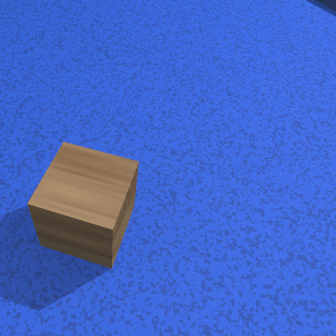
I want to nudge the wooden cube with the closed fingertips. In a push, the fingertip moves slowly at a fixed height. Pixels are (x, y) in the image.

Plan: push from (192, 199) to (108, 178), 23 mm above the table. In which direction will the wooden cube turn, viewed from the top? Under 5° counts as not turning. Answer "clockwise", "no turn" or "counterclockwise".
counterclockwise
